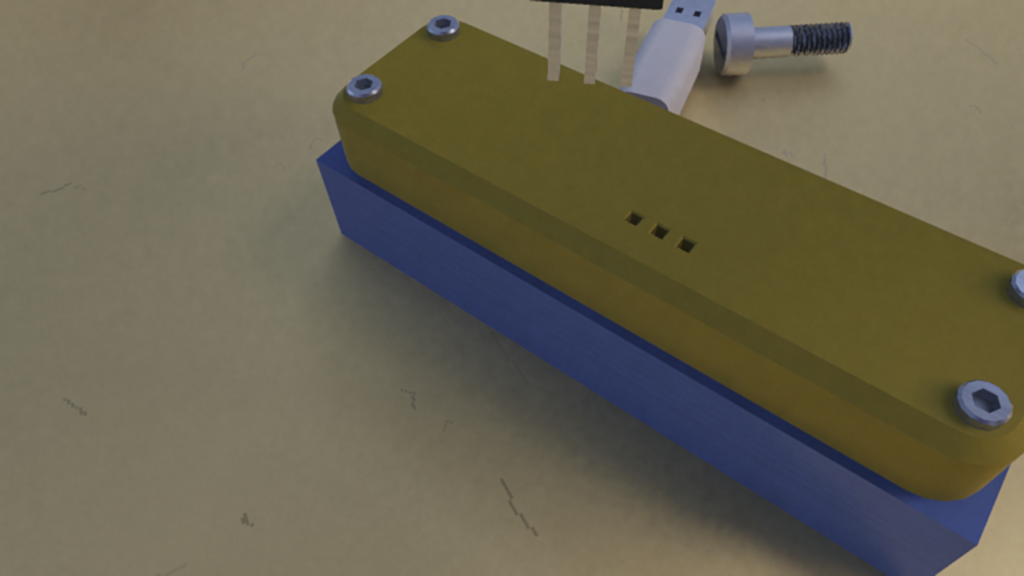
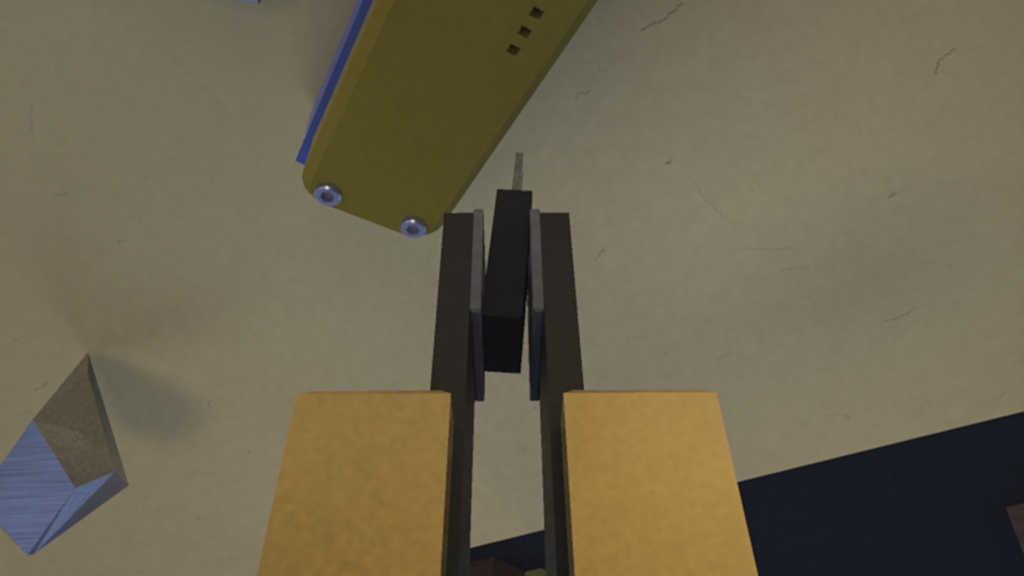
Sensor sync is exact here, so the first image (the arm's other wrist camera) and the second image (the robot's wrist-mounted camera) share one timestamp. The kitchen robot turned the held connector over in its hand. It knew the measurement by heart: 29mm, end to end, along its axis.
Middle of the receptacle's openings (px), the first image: (659, 231)
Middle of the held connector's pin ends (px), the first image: (589, 80)
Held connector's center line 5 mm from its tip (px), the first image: (593, 34)
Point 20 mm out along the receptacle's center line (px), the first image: (682, 94)
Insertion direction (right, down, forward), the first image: [0.04, 0.60, 0.80]
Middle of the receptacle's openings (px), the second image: (524, 33)
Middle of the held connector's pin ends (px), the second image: (519, 174)
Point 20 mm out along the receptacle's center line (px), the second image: (520, 118)
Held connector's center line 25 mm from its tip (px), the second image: (504, 315)
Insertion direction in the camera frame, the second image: [0.04, -0.77, 0.63]
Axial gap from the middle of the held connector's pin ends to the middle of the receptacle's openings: 21.0 mm
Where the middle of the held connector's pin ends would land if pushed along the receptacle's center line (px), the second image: (523, 83)
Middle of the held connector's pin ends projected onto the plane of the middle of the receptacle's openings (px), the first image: (583, 224)
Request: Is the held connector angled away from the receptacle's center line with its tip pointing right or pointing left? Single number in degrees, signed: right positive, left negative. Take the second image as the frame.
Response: 2
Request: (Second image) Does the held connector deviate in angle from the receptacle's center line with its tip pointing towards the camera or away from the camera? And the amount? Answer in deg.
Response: Away, 1°
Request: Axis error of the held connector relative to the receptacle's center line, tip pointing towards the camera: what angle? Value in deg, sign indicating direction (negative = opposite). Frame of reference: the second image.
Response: -1
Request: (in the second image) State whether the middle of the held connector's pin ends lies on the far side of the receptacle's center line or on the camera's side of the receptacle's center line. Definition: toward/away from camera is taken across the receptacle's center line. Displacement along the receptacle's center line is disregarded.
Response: Far side
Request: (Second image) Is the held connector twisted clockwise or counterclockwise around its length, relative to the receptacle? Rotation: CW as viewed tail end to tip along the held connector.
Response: Counterclockwise
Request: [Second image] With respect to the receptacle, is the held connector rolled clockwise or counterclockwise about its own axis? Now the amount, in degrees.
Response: Counterclockwise, 28°
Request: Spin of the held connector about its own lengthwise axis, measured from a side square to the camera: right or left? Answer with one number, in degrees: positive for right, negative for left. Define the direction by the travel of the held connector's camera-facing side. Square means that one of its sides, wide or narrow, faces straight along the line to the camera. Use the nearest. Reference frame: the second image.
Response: -4
